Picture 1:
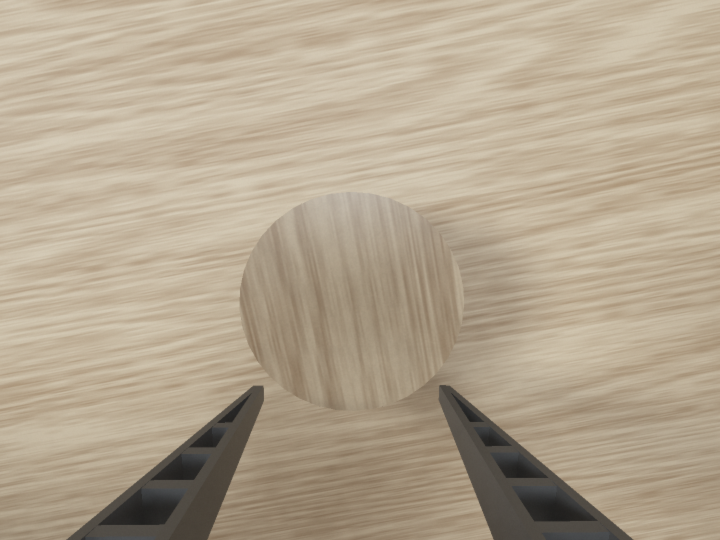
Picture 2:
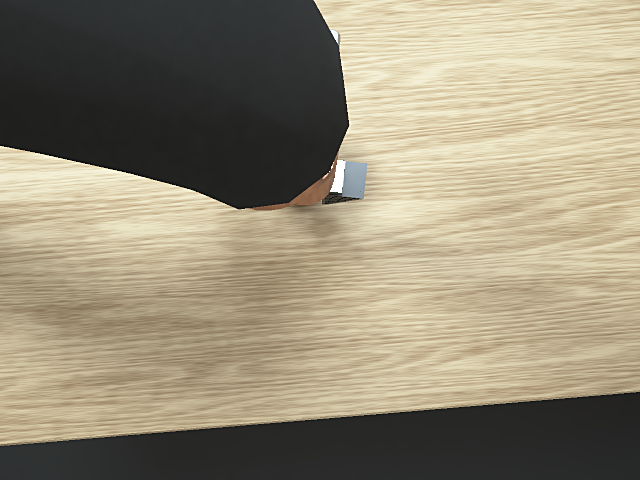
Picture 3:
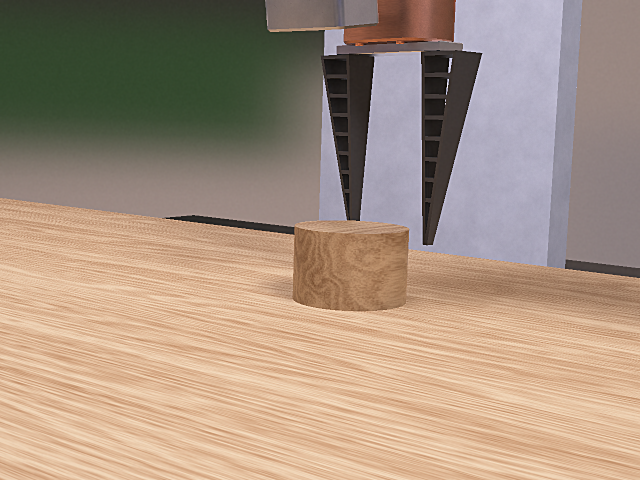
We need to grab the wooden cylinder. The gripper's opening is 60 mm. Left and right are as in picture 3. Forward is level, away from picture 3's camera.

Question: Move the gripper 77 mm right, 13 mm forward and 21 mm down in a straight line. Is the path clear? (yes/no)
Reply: yes
